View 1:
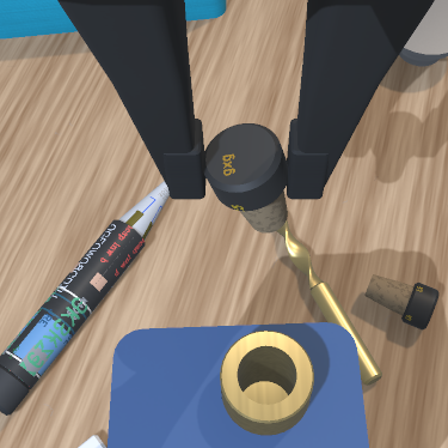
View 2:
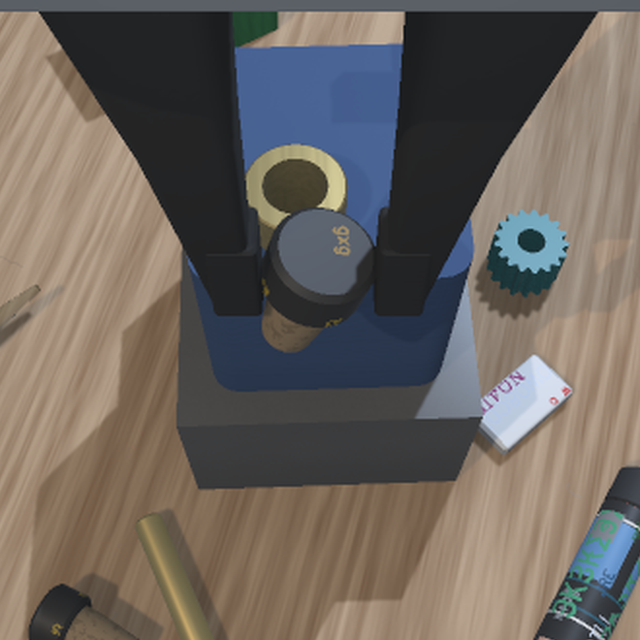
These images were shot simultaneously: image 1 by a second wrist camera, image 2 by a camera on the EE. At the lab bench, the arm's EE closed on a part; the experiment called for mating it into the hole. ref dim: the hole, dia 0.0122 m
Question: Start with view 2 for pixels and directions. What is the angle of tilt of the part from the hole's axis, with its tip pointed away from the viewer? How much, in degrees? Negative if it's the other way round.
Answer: 0

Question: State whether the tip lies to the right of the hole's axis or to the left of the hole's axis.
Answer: left

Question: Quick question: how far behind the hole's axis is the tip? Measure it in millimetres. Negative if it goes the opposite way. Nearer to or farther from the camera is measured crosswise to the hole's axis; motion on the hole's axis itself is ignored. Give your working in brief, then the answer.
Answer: View 2: tip at (288, 327), hole at (295, 185)
View 1: tip at (268, 215), hole at (267, 374)
Let g be the gap along the axis, d the offset away from view 2's camera, and s the offset to the right in view 2
s ≈ -2.2 mm
In view 2 it looks -22.8 mm out along the axis: 0.56 g + 0.83 d + 0.01 s = -22.8
In view 1 it looks 33.7 mm out along the axis: 0.31 g - 0.94 d - 0.12 s = 33.7
Solving: g = 8.1 mm, d = -32.9 mm
Answer: -32.9
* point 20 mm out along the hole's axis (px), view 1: (269, 339)
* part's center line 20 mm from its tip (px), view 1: (246, 167)
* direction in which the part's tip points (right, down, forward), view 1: [0.24, 0.51, 0.83]
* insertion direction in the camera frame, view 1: [0.00, 0.54, 0.84]
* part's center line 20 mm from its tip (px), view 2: (318, 267)
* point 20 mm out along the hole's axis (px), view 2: (293, 118)
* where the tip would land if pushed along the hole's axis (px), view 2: (289, 348)
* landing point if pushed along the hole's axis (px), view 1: (267, 233)

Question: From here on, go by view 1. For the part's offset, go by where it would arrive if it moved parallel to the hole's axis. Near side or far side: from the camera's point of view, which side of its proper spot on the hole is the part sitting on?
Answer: Far side
